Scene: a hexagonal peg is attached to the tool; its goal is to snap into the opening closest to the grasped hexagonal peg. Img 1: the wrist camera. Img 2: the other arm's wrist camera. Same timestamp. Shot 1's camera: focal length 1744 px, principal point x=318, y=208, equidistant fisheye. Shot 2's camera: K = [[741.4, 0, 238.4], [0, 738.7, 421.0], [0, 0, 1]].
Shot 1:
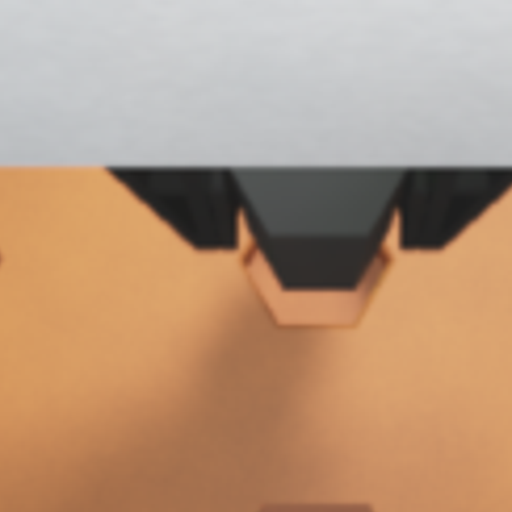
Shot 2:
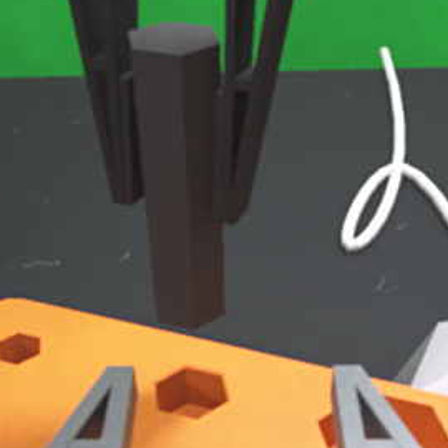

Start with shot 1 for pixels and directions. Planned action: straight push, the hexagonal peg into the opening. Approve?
Yes. It's lined up and straight, so guide it straight in.
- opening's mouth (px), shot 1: x=316, y=259
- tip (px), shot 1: x=319, y=230
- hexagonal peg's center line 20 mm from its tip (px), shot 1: x=319, y=208
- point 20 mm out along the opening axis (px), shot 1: x=316, y=243
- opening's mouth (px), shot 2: x=190, y=390
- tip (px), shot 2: x=188, y=307
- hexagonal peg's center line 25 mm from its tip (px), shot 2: x=183, y=210
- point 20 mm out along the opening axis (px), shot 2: x=187, y=329
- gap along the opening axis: 26.2 mm
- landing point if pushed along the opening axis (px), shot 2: x=193, y=388
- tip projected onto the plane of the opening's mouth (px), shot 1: x=319, y=254
